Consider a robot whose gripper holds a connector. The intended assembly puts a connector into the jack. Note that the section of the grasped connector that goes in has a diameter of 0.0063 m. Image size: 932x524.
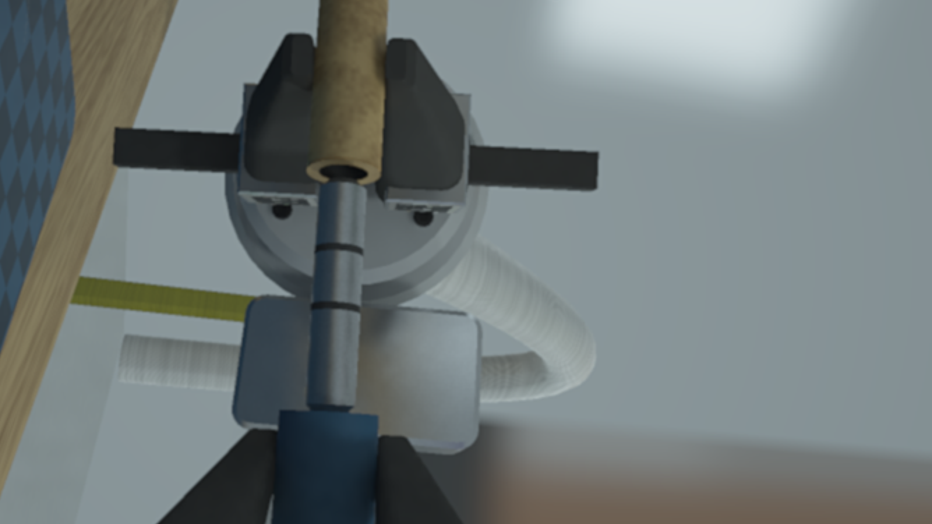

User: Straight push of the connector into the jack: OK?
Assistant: Yes. It's lined up and straight, so push it straight in.
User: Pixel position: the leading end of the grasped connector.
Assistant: [342, 183]
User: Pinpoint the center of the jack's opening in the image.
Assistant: [343, 172]
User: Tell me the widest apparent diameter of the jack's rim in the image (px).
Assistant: 50
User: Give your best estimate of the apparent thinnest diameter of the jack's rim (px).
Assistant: 17
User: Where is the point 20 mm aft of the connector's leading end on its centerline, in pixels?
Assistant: [333, 332]
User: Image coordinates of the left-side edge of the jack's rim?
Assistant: [318, 171]
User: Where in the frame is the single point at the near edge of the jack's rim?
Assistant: [344, 163]
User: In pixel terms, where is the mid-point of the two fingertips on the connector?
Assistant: [327, 450]
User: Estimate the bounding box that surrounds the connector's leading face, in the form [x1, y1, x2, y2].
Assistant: [326, 177, 359, 188]
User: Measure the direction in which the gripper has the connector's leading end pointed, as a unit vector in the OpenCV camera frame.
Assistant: [0.05, -0.97, 0.22]
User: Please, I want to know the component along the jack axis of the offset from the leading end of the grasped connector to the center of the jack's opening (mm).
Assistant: 1
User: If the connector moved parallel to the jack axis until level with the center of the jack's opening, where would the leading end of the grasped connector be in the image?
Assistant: [343, 172]
